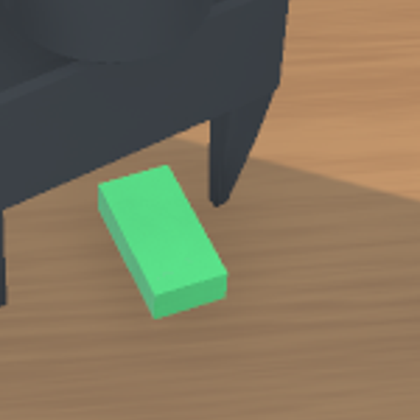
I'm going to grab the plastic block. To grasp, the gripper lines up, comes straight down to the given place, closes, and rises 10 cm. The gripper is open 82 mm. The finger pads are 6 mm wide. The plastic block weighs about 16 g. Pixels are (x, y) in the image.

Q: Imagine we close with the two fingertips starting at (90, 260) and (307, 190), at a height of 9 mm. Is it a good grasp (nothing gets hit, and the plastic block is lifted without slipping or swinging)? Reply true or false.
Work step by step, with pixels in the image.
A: Way in: clear.
The fingers overlap it by 4 mm from their tips.
Width at the pads: 25 mm
Once gripped, the pads press on it head-on.
Weight: about 16 g
Center of mass: (161, 240), 1 mm horizontally from the middle of where it's gripped
The pads can hold that.
Answer: true
